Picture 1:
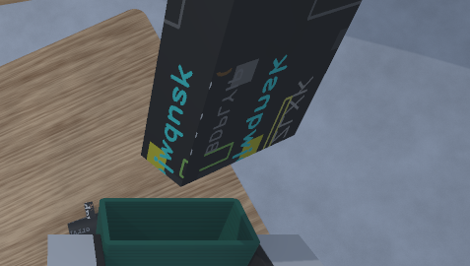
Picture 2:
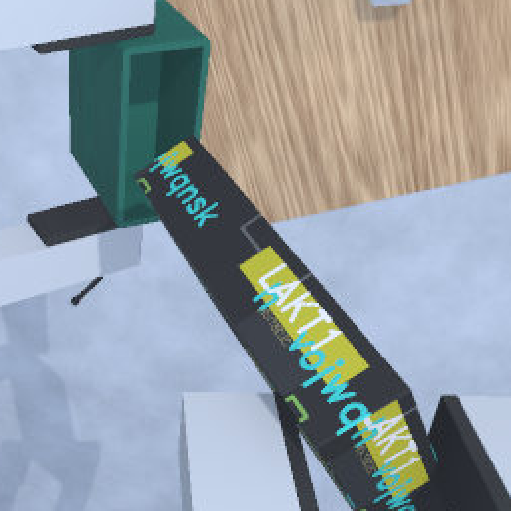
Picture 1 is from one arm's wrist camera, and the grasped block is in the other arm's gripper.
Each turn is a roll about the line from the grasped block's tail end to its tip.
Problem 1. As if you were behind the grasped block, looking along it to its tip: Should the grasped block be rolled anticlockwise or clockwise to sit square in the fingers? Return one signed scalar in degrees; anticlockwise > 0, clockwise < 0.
-29
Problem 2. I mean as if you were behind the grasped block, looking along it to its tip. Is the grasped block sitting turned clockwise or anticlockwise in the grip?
Anticlockwise
